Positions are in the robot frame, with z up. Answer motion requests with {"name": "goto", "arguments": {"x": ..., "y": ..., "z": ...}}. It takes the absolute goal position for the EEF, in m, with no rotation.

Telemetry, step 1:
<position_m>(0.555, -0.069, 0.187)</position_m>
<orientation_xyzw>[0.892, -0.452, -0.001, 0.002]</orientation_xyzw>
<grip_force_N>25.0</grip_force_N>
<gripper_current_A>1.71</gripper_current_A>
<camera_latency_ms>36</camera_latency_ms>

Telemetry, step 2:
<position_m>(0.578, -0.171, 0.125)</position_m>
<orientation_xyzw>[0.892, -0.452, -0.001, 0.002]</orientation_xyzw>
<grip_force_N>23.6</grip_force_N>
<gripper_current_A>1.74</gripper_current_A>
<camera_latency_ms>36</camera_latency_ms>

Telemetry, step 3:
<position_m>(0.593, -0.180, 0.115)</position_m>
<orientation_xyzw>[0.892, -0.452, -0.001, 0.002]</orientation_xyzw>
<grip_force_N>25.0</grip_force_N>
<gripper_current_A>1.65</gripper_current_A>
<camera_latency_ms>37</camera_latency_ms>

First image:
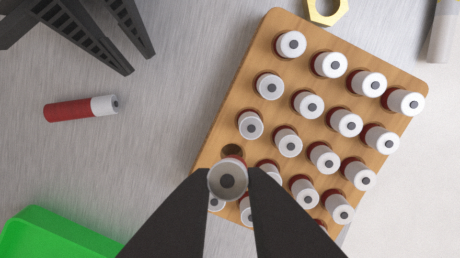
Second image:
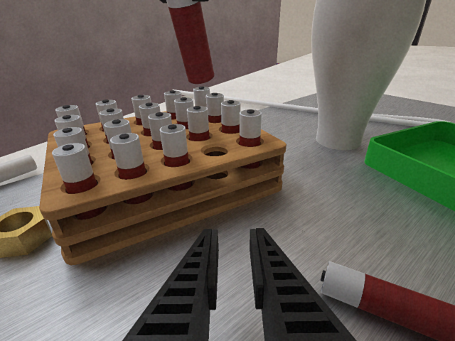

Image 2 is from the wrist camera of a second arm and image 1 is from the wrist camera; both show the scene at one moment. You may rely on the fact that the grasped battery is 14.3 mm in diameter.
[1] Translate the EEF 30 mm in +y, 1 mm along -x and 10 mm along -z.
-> {"name": "goto", "arguments": {"x": 0.592, "y": -0.150, "z": 0.105}}
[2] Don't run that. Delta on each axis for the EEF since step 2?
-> (0.015, -0.009, -0.010)
